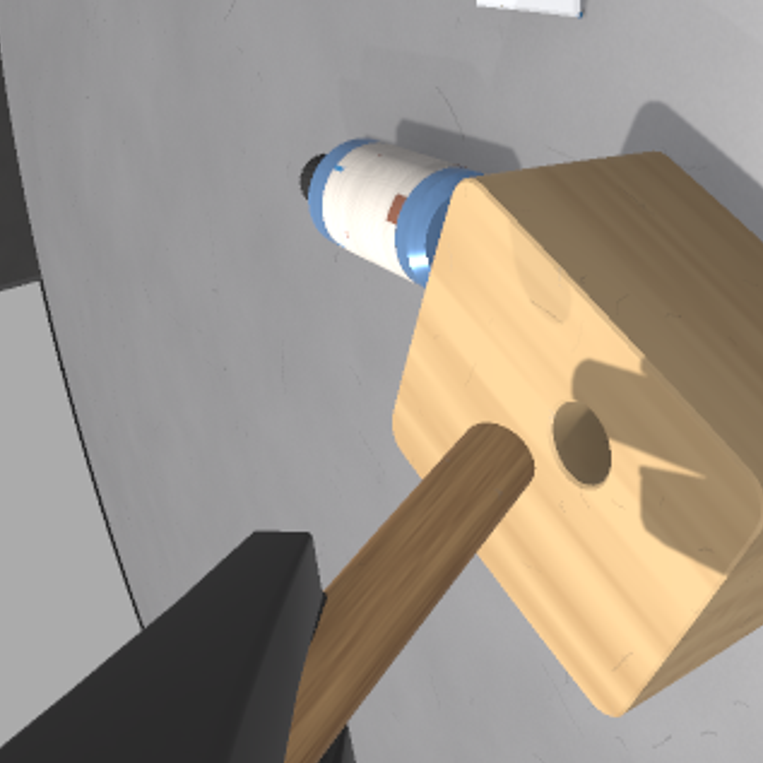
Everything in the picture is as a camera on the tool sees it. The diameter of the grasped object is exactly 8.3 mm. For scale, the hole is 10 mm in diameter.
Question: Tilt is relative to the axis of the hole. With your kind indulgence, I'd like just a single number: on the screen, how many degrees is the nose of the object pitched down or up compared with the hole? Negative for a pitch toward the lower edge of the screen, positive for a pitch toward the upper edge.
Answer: +21°

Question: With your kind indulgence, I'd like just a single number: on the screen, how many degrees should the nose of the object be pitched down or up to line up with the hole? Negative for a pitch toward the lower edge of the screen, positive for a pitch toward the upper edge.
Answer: -21°

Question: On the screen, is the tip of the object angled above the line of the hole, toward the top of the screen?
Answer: Yes

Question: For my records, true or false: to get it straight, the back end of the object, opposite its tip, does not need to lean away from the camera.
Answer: False

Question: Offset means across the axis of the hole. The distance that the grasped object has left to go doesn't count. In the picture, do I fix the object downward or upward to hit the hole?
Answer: Fix it downward in the picture.

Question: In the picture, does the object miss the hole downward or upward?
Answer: It misses upward in the picture.

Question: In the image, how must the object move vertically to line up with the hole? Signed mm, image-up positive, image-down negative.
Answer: -2 mm

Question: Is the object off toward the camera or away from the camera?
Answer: toward the camera

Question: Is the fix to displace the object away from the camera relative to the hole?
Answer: Yes
